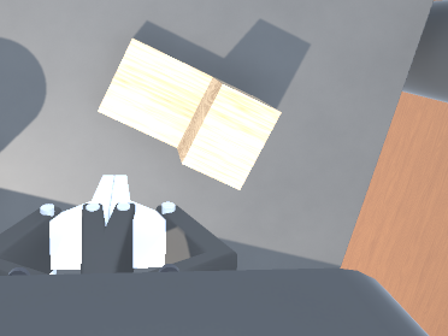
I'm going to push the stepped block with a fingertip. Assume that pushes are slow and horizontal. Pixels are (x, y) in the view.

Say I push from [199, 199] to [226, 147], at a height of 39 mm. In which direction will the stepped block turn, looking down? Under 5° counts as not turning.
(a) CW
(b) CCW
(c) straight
b
